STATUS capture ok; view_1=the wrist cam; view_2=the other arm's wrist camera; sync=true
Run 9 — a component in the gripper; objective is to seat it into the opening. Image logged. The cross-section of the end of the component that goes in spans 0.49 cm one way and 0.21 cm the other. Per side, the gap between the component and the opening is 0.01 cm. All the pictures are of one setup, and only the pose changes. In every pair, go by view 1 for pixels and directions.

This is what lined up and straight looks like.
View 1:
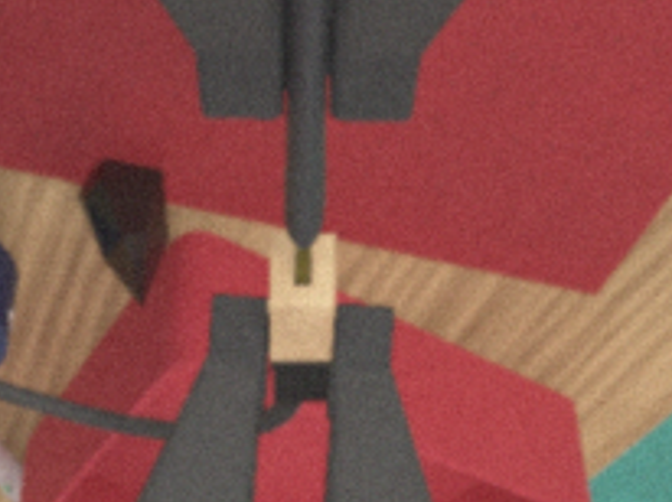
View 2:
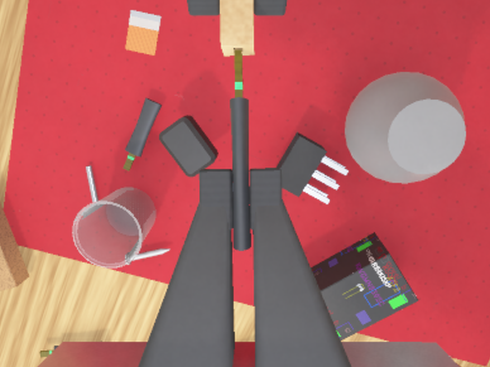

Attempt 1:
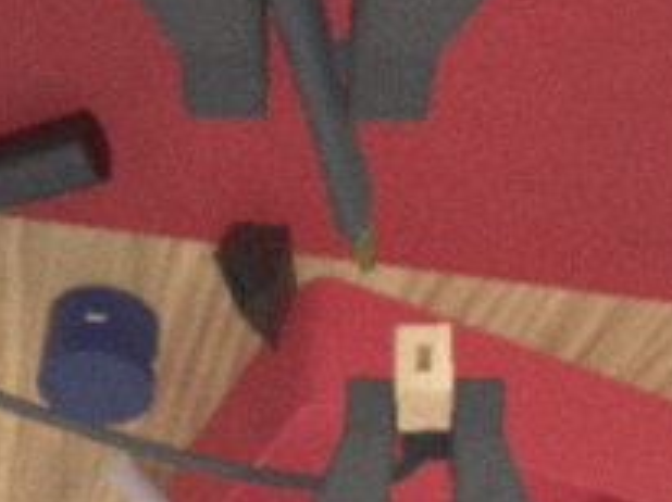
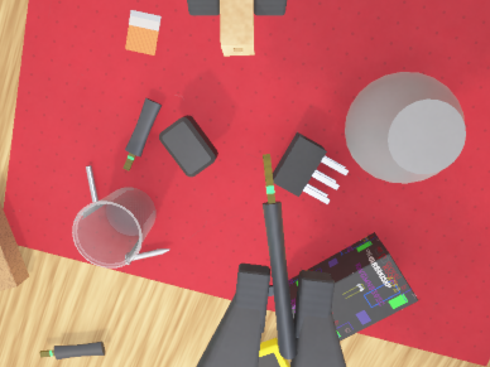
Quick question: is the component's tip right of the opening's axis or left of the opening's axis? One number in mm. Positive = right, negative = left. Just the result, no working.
-7

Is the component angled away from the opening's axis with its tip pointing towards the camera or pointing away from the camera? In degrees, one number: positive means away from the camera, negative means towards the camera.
3

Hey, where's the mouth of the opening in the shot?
(423,357)

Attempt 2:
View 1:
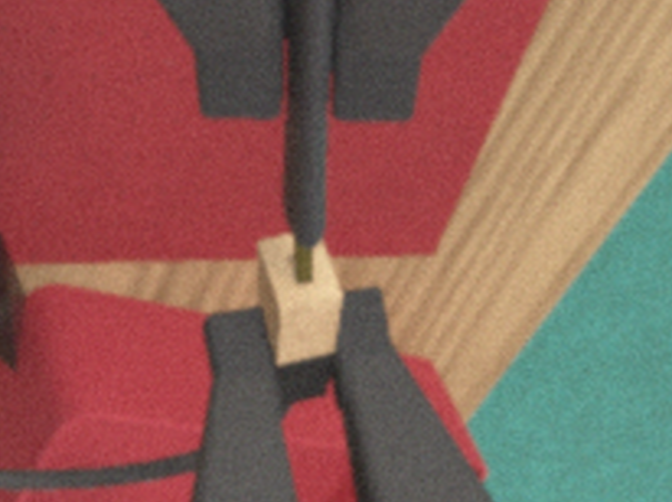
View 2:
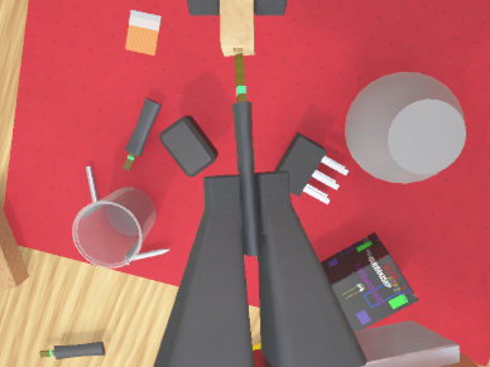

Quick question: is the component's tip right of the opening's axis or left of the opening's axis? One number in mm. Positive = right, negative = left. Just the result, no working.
0

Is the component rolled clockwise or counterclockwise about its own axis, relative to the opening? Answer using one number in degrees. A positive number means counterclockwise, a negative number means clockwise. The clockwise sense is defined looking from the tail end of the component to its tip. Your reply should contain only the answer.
-9

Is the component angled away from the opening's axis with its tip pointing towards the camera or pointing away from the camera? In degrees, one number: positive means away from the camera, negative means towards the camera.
2

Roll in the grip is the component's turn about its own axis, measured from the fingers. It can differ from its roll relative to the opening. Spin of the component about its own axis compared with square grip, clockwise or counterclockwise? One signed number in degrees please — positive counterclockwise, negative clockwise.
9

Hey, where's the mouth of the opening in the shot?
(299,268)

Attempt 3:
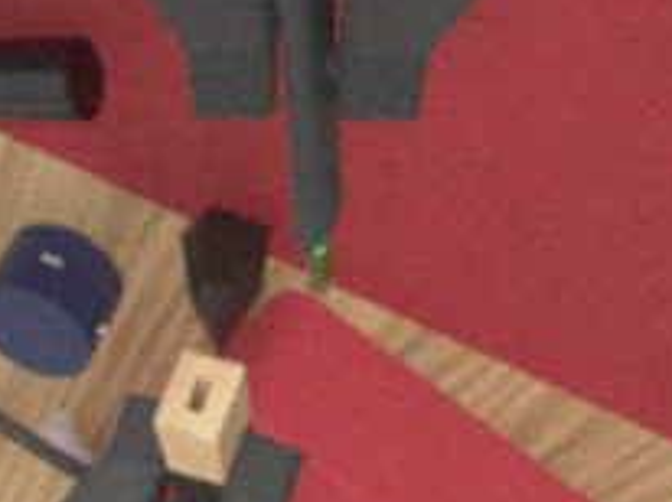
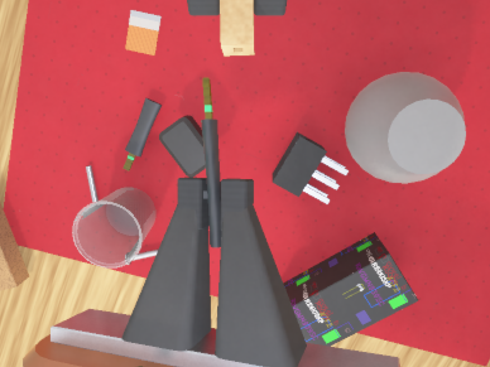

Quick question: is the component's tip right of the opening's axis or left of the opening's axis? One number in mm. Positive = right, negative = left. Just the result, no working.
19

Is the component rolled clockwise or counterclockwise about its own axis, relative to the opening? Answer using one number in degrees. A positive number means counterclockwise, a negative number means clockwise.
0

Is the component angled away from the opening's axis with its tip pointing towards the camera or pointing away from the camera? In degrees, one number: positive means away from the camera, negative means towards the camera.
-2

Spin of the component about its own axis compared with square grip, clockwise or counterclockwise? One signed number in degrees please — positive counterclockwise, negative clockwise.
-17

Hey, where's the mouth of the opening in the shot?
(199,393)
